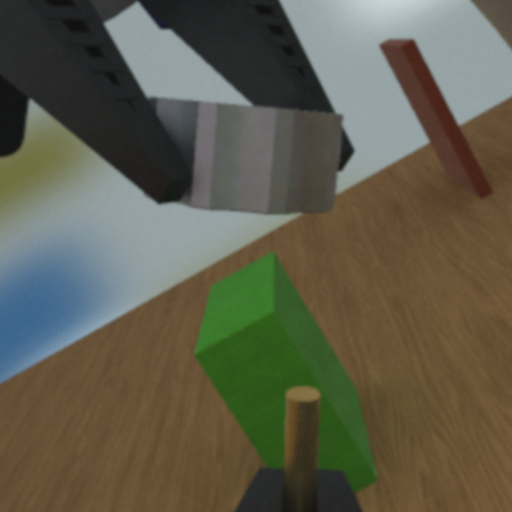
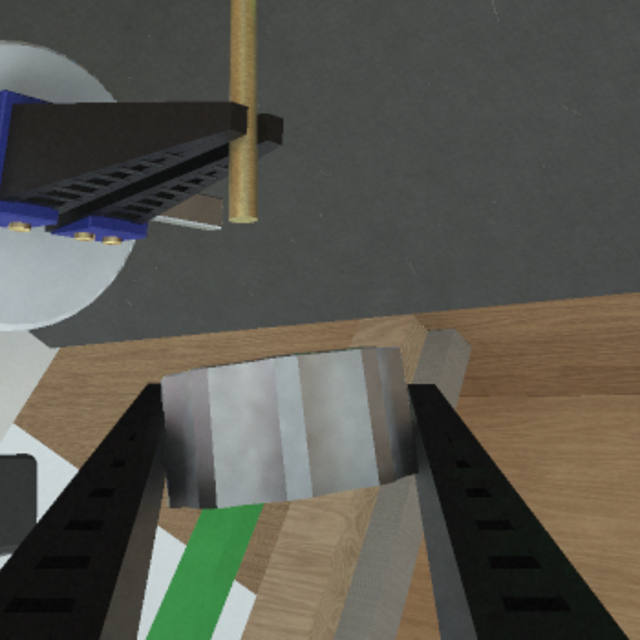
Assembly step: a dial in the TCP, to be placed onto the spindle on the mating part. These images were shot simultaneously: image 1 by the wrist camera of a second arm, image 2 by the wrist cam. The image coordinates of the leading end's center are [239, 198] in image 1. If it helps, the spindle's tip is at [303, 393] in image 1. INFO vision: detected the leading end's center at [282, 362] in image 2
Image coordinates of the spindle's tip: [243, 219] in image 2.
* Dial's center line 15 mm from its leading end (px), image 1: [246, 113]
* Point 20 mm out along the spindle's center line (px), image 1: [306, 269]
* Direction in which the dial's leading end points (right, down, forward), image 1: [-0.09, 0.99, 0.12]
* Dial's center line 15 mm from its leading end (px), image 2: [294, 476]
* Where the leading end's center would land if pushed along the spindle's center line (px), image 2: [279, 185]
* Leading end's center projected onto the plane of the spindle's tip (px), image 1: [237, 340]
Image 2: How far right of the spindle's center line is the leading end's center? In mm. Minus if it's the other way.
6.1
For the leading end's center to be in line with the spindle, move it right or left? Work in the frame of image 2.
Left
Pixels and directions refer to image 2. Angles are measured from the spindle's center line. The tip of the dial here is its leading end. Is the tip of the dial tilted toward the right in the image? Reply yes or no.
no
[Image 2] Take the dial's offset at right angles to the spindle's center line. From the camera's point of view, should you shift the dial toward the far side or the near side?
The far side
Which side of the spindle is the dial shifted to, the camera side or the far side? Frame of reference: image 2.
The camera side, 23.6 mm.
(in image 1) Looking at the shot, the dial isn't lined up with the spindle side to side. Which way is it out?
Left
